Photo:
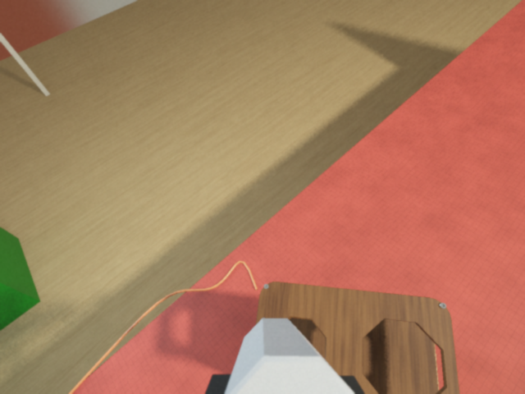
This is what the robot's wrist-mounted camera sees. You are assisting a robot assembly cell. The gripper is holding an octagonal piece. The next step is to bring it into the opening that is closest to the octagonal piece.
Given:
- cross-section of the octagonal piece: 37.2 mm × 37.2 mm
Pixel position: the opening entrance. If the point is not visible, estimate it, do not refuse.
(299, 345)
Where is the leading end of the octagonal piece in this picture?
(274, 351)
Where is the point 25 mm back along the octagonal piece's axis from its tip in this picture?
(277, 361)
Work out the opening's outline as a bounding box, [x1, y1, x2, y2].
[273, 317, 325, 376]
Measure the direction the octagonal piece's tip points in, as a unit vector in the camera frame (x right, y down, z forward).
[0.00, 0.30, 0.95]
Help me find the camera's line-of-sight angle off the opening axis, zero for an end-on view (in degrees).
6
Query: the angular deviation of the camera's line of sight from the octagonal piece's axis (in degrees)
11
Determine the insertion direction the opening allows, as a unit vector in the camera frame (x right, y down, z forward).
[0.21, 0.40, 0.89]
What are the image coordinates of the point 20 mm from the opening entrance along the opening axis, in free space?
(296, 347)
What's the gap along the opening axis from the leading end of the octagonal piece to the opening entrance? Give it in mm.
Unclear when looking along the axis: about 70 to 99 mm. A side view would help.
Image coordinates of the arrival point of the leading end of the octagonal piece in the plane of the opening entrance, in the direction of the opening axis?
(290, 344)
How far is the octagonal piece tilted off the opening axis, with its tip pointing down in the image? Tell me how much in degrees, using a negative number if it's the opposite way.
-7
